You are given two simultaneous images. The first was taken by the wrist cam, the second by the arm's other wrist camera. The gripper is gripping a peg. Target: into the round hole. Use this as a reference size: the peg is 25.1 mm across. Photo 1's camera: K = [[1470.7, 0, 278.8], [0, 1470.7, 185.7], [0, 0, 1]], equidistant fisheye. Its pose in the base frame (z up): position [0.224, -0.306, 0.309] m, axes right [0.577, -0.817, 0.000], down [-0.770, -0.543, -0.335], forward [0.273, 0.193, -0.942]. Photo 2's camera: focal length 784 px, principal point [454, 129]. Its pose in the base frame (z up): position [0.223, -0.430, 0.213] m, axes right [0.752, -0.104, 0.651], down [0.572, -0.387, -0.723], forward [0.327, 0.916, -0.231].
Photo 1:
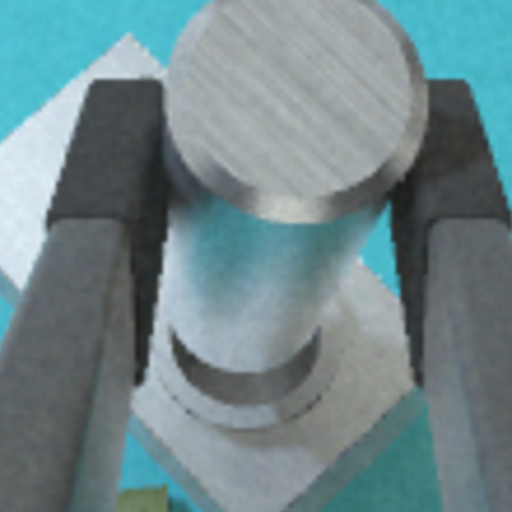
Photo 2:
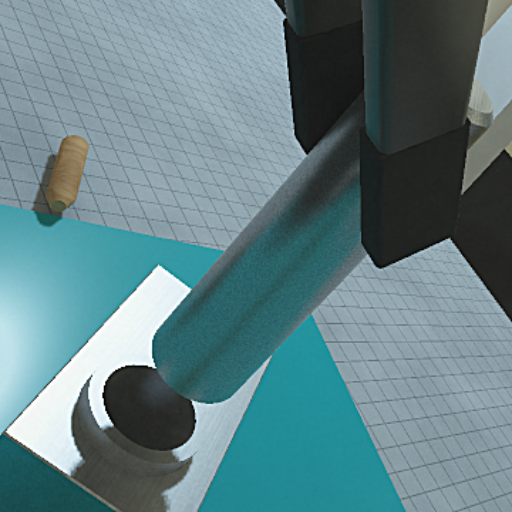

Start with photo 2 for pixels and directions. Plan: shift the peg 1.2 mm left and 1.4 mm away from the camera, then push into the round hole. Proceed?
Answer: Not yet. That move goes the wrong way. Swing the peg's tail end 5.9 deg away from the camera, pivoting on its tip. Move the peg 1.2 mm left and 1.4 mm toward the camera. Then push it straight in.
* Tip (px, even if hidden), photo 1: [244, 296]
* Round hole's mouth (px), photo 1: [246, 332]
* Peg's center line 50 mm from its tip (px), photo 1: [264, 221]
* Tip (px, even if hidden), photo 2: [194, 363]
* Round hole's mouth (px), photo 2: [151, 405]
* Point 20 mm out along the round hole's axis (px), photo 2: [196, 354]
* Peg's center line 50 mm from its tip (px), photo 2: [310, 235]
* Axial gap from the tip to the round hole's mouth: 16.4 mm
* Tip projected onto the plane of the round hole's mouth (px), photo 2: [157, 405]
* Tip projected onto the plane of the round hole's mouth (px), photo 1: [246, 322]
